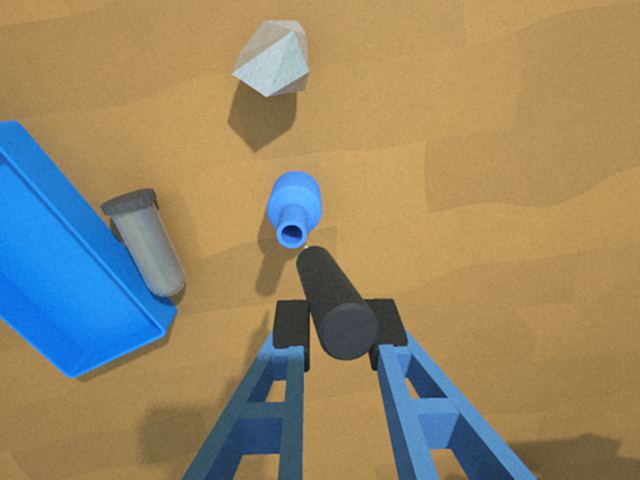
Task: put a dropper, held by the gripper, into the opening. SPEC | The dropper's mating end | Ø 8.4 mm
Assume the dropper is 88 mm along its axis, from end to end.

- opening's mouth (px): (291, 234)
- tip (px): (306, 248)
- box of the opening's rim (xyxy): [281, 224, 302, 244]
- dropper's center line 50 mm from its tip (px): (323, 282)
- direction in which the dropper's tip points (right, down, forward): [-0.17, -0.20, 0.97]
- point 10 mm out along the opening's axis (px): (290, 242)
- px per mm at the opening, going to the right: 1.9
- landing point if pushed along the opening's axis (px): (306, 231)
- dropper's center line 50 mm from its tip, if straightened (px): (305, 312)
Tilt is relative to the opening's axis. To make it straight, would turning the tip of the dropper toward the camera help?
Yes
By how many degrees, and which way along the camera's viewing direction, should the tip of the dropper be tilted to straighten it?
14° toward the camera
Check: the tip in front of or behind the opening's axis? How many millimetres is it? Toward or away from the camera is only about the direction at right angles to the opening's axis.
in front, 2.3 mm
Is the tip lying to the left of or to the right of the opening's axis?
right
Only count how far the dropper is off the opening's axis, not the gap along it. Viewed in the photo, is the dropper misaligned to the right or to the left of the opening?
Right
